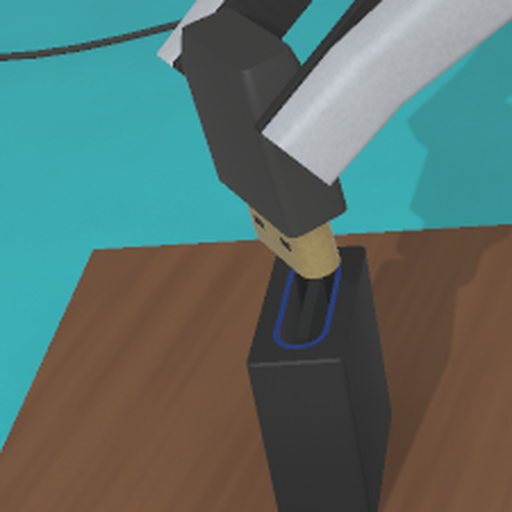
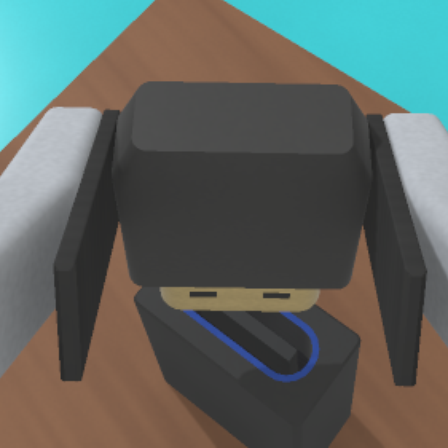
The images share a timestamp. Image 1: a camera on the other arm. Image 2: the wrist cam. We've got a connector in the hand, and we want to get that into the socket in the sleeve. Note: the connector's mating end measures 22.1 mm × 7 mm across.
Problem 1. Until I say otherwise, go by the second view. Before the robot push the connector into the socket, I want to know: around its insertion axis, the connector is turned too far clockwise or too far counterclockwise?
Too far counterclockwise

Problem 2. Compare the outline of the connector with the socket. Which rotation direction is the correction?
Clockwise

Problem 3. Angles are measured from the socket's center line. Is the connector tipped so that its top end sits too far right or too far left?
right

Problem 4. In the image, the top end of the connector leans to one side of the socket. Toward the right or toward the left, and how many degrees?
Toward the right, 4°

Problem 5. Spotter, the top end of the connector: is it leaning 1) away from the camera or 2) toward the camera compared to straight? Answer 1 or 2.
1
